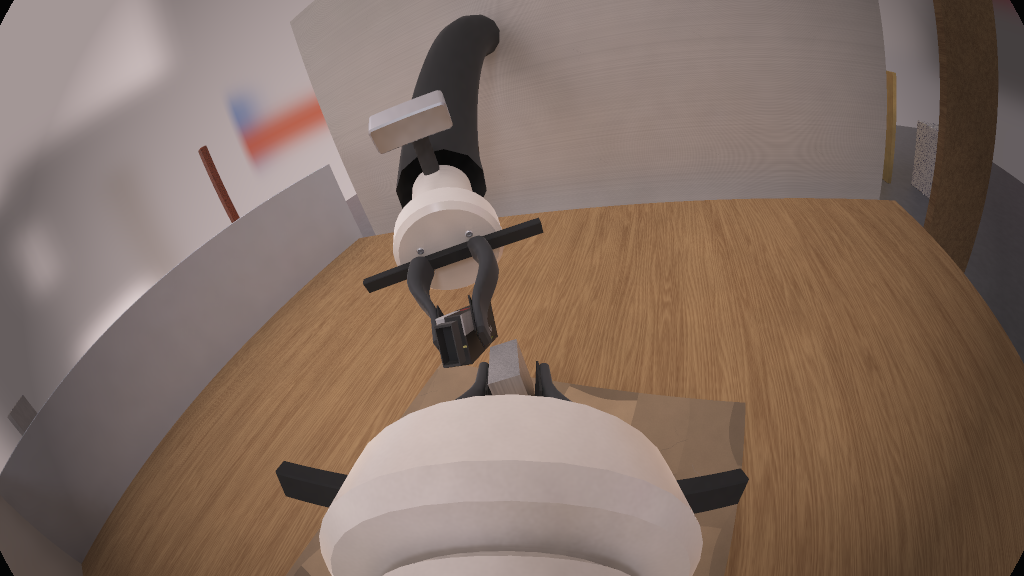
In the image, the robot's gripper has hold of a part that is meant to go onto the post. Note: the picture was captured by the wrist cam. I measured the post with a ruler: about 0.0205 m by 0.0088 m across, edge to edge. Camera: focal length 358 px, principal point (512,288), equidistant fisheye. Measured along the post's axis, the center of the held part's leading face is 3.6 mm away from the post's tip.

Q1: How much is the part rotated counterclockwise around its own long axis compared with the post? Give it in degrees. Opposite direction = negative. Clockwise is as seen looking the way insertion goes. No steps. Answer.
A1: 7
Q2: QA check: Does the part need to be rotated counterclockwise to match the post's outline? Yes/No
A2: No
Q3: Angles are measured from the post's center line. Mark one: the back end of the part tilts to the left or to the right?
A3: right
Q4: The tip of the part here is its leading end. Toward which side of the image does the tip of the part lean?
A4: Left
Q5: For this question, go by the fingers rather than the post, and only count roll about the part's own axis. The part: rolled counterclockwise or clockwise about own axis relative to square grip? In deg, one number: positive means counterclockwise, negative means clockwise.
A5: 20
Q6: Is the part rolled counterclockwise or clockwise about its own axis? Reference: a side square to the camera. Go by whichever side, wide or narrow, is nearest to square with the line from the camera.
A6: counterclockwise
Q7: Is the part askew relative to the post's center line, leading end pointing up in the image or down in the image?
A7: up
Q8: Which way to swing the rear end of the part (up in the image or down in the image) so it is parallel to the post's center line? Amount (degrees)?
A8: 13 degrees up
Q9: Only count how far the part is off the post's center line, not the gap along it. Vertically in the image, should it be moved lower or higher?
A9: Higher
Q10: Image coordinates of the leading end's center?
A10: (512,365)
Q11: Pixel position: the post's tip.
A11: (447,346)
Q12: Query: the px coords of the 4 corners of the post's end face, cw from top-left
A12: (433,326), (451,323), (460,365), (443,368)
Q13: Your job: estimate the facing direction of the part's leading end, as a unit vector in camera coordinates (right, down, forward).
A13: [-0.03, -0.28, 0.96]
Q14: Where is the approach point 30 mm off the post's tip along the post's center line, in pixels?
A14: (424,361)
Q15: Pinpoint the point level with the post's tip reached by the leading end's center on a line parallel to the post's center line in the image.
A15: (513,363)
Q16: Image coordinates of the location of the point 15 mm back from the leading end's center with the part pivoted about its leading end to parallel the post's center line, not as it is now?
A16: (507,375)
